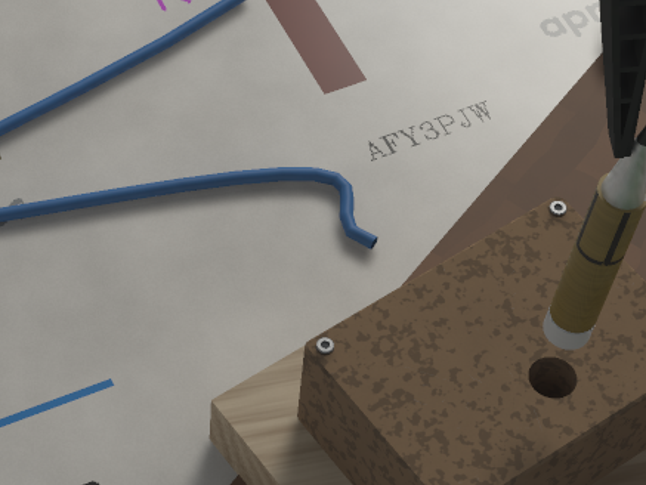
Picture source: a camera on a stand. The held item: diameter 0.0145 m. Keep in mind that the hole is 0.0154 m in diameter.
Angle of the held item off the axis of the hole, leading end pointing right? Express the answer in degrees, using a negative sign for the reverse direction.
-4
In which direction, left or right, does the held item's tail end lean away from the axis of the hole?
right
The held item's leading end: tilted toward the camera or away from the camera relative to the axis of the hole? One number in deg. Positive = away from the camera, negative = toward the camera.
-1
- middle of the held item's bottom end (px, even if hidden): (565, 331)
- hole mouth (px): (552, 377)
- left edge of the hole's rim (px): (528, 370)
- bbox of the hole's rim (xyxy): [528, 356, 577, 398]
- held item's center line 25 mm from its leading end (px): (584, 284)
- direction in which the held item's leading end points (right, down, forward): [-0.10, 0.61, 0.78]
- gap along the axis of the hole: 26 mm
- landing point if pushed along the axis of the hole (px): (553, 377)
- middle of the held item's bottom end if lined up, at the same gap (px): (565, 331)
